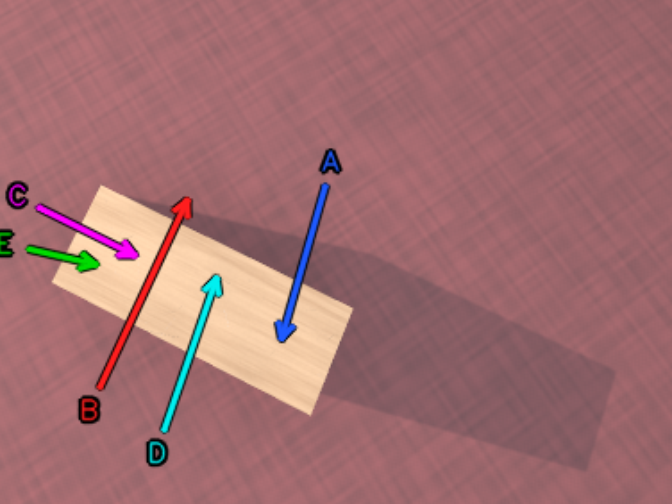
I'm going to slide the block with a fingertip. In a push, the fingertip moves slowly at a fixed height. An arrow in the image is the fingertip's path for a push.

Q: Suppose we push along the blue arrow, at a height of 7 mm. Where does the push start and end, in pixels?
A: From (325, 186) to (281, 338)

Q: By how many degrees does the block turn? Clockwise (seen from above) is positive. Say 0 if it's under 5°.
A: 43
